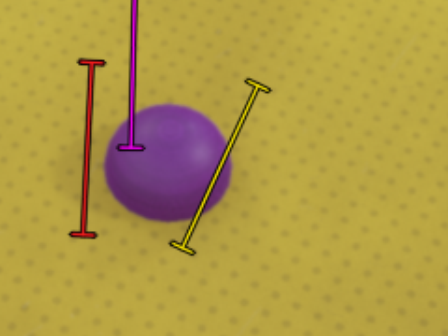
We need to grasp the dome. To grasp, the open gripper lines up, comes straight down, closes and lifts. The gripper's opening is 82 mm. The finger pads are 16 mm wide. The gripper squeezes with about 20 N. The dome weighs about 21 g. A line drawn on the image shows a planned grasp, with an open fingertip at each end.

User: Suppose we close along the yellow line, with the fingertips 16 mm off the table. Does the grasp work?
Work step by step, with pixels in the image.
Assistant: Open fingertips: (182, 247) and (257, 85)
Way in: clear.
The fingers overlap it by 5 mm from their tips.
They meet a corner or a slope.
That's too steep for friction to hold.
Answer: No.
